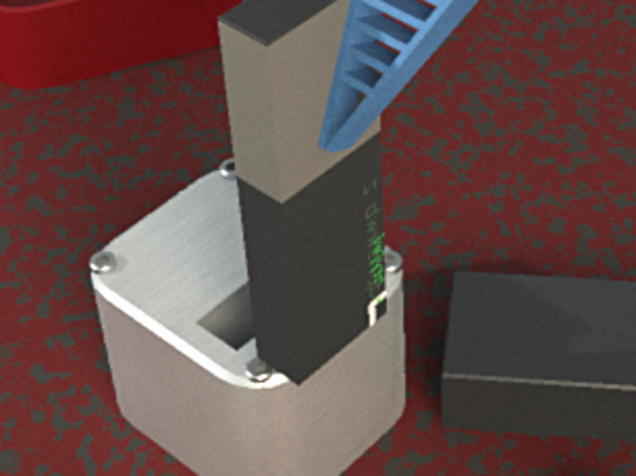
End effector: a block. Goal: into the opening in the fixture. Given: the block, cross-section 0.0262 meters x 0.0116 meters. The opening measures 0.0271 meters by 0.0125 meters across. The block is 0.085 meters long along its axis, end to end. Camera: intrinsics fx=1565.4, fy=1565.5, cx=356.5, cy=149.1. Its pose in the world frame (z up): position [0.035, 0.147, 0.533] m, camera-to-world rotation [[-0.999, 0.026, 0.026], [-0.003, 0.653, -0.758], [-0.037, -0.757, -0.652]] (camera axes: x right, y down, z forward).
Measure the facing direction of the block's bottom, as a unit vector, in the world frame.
[0.00, 0.00, -1.00]

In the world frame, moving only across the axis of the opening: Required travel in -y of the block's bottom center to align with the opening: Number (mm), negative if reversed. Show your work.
Move right ≈ -12.0 mm, along [-0.99, -0.10, 0.00]
Move away from the camera ≈ 13.6 mm, along [0.10, -0.99, 0.00]
y: -12.0 × -0.1 + 13.6 × -0.99 = -12.3 mm
Answer: 12.3

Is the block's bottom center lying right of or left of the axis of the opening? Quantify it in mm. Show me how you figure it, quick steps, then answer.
Bottom at [322, 335], opening at [261, 300]
Gap along the axis ≈ 2.1 mm
Pushed straight in, it lands at [323, 342]
Its miss has a component of 57.6 px right
Scale that way ≈ 4.81 px/mm
Offset = 57.6 / 4.81 = 12.0 mm
Answer: 12.0 mm right

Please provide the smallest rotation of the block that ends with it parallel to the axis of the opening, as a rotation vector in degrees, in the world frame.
[0, 0, 0]

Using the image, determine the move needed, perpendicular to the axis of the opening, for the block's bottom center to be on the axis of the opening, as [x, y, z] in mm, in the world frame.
[13.3, -12.3, 0.0]

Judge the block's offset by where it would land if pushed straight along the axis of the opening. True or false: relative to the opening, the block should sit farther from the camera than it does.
True

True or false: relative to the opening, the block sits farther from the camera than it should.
False
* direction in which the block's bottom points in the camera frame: [0.04, 0.76, 0.65]
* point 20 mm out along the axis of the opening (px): [254, 231]
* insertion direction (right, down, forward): [0.04, 0.76, 0.65]
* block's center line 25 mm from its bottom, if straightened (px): [316, 247]
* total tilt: 0 degrees
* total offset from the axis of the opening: 18.1 mm
